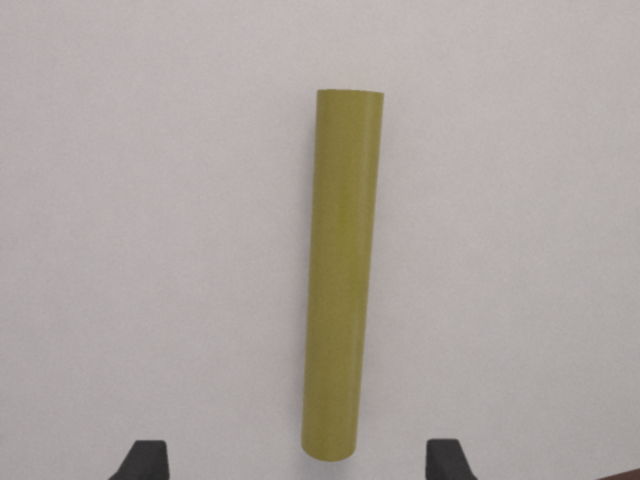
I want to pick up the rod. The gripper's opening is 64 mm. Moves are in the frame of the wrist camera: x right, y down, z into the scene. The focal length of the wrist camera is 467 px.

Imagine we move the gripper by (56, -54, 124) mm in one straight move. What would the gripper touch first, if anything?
The rod
